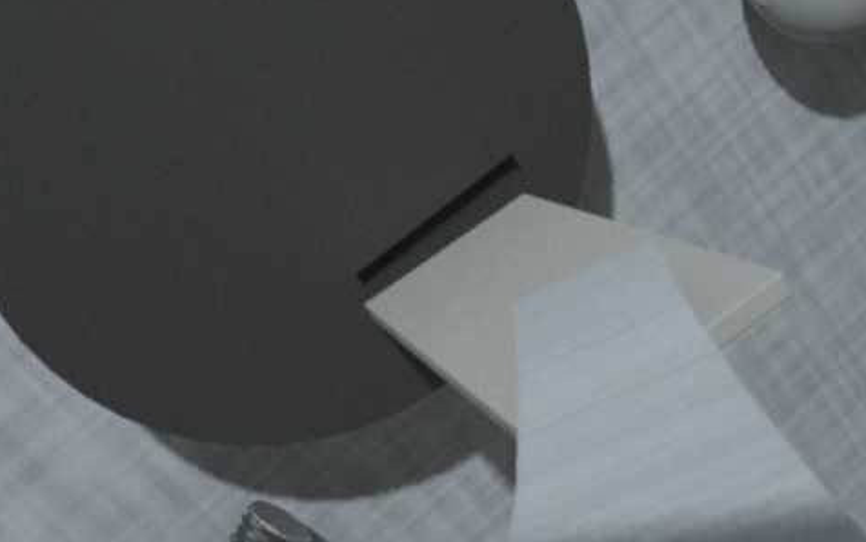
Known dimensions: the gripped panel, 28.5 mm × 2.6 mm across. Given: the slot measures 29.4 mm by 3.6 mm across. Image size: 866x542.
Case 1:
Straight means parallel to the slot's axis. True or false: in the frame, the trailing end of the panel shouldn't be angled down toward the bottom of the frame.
False
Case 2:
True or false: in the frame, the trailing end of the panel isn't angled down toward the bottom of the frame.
True
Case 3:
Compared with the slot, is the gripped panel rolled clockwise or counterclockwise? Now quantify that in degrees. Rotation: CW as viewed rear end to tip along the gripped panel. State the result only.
clockwise, 4 degrees
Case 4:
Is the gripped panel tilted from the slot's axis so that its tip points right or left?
right
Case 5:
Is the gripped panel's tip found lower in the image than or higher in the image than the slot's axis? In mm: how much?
lower, 3.8 mm
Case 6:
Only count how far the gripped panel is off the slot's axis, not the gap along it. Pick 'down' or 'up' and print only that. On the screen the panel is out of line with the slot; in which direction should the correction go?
up
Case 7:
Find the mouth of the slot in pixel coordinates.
(440, 222)
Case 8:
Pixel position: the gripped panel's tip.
(448, 255)
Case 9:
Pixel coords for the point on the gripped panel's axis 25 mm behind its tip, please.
(511, 288)
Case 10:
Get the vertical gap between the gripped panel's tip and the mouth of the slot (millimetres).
4.5 mm
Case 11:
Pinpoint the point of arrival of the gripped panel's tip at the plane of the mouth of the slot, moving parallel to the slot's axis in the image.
(437, 247)
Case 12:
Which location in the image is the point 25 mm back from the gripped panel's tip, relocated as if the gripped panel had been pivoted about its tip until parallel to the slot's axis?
(523, 309)
